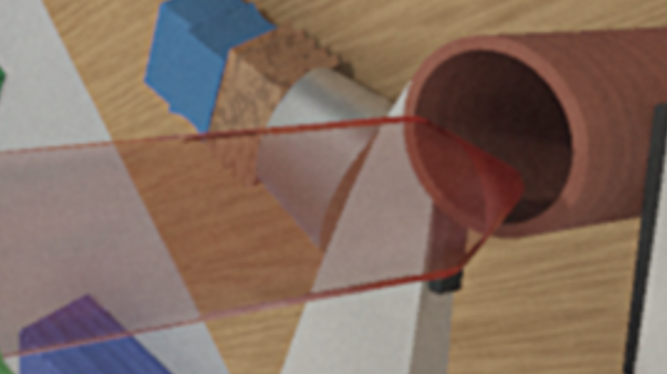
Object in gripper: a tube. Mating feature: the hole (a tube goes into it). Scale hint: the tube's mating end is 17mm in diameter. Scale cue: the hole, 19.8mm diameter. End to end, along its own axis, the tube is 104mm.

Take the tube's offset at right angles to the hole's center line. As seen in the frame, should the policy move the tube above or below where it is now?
Above

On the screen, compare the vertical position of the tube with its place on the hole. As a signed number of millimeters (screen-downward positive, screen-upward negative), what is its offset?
+5.4 mm

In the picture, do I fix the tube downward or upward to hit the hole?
Fix it upward in the picture.

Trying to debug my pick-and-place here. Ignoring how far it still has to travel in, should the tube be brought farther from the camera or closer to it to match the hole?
Farther
